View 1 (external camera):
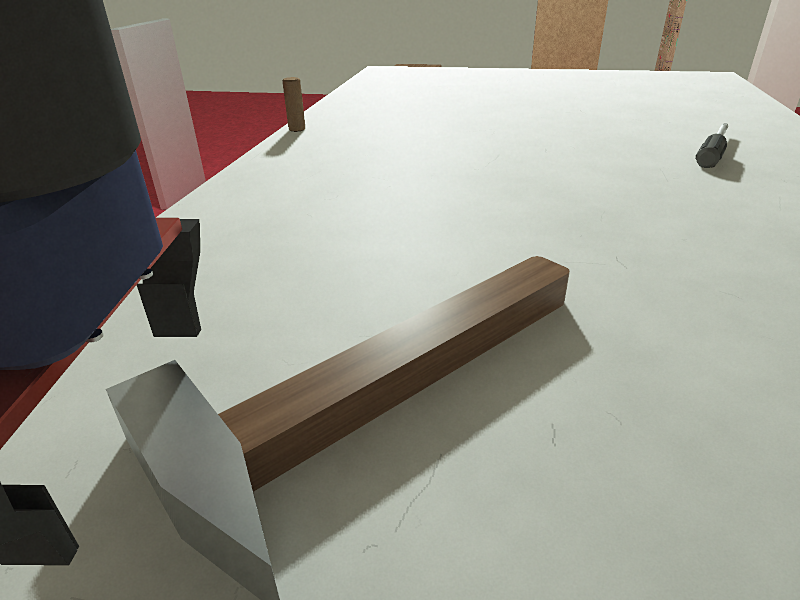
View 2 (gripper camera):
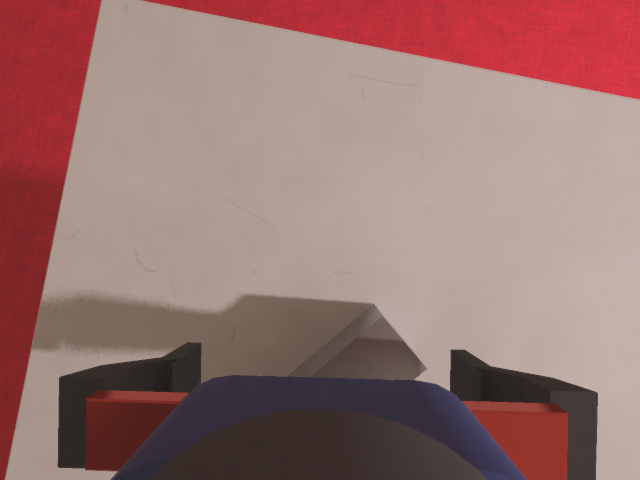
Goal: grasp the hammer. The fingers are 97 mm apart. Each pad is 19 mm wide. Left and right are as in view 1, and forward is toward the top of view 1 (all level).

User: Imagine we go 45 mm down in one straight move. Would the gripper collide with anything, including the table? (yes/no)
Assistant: yes
